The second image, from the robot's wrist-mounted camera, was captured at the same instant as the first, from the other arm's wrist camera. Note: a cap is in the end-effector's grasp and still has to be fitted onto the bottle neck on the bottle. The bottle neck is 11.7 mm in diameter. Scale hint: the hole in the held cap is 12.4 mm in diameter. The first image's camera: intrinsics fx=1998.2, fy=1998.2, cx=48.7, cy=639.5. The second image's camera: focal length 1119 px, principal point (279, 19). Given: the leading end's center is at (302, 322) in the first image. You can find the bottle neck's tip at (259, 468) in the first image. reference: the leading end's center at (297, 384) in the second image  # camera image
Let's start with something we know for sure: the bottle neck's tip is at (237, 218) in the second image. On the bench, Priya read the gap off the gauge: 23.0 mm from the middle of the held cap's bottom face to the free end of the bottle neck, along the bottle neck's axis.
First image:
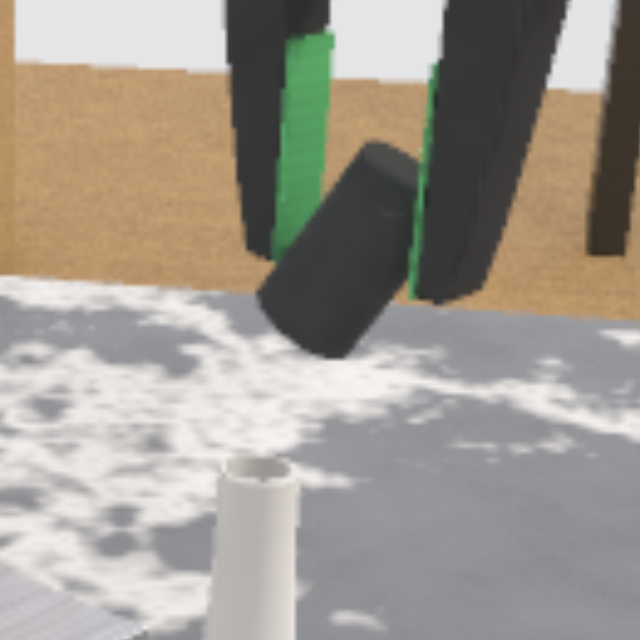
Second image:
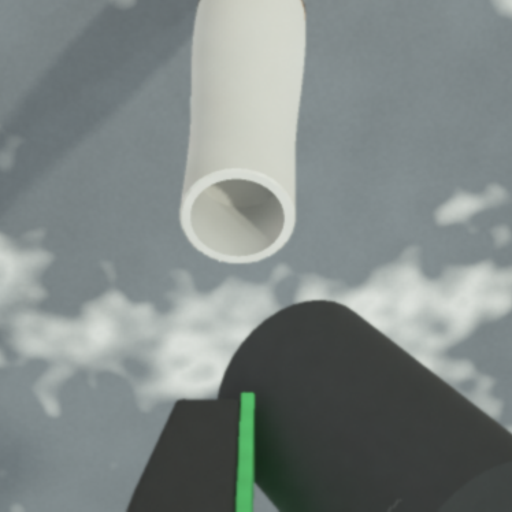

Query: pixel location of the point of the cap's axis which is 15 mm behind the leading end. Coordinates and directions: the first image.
(367, 237)
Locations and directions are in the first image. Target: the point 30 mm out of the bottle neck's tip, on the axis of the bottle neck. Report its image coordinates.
(272, 263)
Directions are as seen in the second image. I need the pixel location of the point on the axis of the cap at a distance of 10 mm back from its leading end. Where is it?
(364, 448)
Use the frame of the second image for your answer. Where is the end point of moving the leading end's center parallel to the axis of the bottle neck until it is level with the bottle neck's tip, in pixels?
(295, 219)
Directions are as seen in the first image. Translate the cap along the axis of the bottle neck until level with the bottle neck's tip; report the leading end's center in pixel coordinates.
(291, 479)
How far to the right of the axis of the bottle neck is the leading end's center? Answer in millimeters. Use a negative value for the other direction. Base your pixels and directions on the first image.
5
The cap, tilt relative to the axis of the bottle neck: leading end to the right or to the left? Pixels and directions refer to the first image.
left
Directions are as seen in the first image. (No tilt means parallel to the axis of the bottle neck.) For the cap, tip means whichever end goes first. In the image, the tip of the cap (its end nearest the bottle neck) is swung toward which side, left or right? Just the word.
left
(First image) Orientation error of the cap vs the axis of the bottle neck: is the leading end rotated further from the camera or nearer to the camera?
further
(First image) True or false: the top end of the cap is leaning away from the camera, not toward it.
False
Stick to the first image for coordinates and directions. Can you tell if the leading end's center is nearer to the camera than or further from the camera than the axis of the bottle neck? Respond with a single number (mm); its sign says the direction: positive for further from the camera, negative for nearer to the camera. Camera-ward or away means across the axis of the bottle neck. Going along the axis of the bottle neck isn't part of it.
-4
